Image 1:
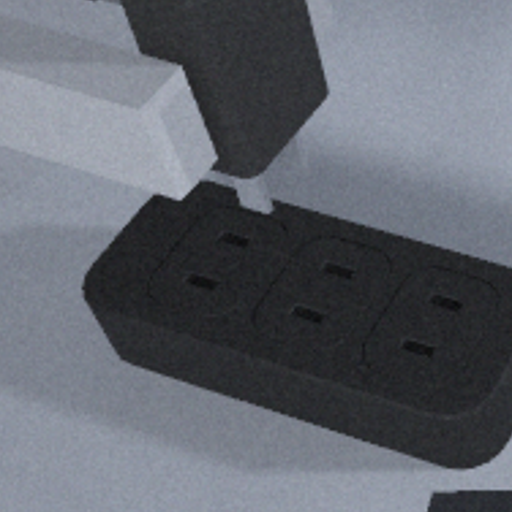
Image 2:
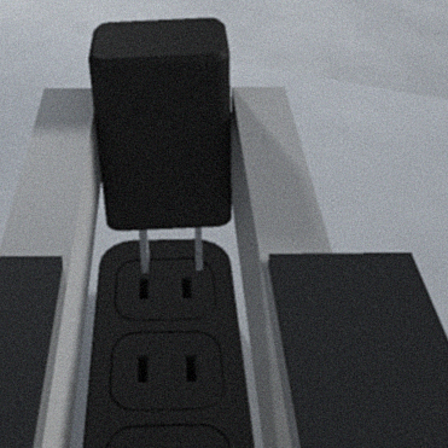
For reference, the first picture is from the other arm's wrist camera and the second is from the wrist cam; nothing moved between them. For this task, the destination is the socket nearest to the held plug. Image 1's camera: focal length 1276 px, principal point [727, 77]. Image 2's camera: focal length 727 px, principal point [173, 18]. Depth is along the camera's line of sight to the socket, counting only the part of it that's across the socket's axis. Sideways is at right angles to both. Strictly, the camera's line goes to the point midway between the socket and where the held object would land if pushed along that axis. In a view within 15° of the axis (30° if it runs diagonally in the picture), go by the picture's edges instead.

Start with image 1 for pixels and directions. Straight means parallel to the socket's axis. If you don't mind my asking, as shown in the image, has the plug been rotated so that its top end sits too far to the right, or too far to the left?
Its top end sits 1.9° too far to the right.
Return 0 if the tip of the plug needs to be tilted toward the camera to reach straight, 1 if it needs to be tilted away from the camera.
1
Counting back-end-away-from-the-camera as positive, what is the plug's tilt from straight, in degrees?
1.8 degrees
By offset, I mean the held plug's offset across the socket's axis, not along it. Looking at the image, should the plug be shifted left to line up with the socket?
No
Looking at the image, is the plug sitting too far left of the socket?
Yes
